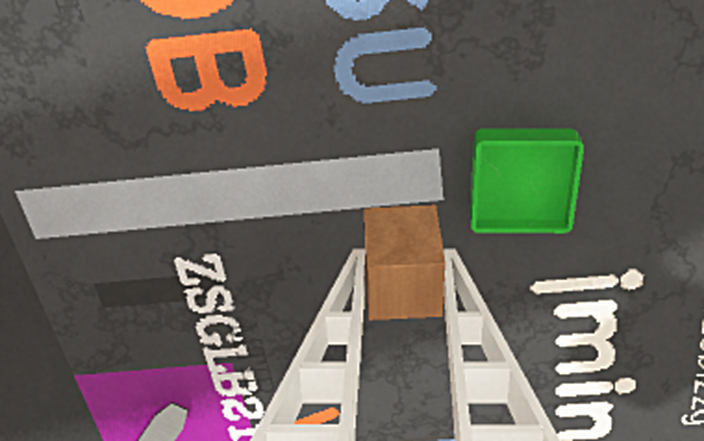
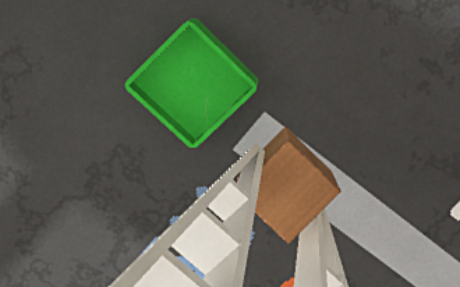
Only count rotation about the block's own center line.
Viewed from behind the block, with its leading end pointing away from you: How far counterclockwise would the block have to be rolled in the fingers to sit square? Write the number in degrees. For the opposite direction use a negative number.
0

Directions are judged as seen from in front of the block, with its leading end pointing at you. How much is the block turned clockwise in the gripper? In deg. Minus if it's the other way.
0

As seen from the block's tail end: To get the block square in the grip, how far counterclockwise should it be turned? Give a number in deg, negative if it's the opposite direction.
0
